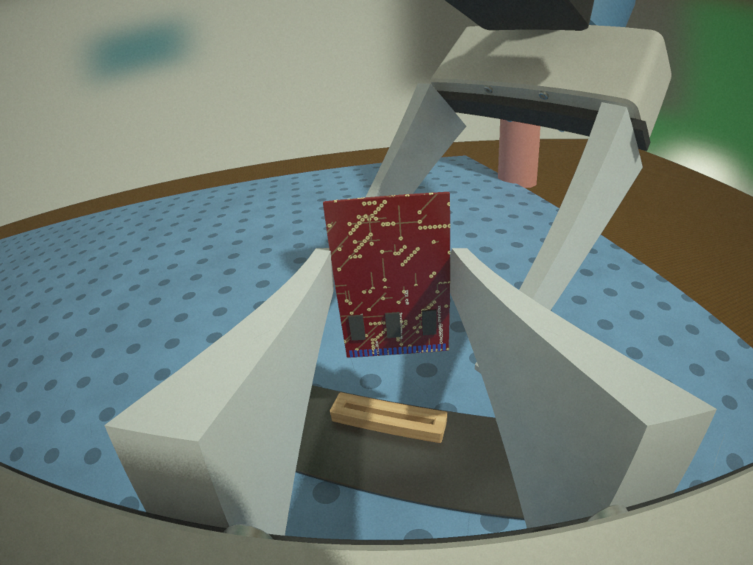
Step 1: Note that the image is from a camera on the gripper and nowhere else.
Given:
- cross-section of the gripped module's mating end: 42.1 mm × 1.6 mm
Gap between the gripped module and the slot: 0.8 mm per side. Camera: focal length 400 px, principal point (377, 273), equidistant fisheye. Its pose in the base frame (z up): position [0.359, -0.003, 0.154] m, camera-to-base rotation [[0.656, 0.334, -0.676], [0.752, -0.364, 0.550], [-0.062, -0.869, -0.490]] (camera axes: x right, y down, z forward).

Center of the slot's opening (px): (387, 412)
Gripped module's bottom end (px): (397, 353)
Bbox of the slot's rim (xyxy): [343, 401, 434, 423]
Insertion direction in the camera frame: [0.06, 0.87, 0.49]
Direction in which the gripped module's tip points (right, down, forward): [0.08, 0.87, 0.48]
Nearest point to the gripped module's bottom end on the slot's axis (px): (383, 355)
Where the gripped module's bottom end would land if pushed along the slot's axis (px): (400, 411)
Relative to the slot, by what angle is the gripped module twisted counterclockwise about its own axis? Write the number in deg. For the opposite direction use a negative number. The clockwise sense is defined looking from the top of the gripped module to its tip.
+18
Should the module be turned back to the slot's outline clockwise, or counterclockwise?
clockwise
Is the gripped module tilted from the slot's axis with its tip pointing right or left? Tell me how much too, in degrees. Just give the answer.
Right, 1 degree
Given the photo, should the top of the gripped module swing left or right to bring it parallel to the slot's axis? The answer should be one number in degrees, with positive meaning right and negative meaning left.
+1
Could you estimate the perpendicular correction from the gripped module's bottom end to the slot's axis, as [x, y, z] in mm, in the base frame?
[-3.2, -4.8, 0.0]
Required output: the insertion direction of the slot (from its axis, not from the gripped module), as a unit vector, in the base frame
[0.00, 0.00, -1.00]
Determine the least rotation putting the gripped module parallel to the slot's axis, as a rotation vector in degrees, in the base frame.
[-1, 1, 0]
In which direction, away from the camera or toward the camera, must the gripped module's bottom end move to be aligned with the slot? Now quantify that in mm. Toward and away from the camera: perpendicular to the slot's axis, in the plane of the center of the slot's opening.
Toward, 0.7 mm
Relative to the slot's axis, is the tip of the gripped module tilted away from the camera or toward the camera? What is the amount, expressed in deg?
0 degrees
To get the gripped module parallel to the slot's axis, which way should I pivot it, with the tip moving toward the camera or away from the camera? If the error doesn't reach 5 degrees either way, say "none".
none
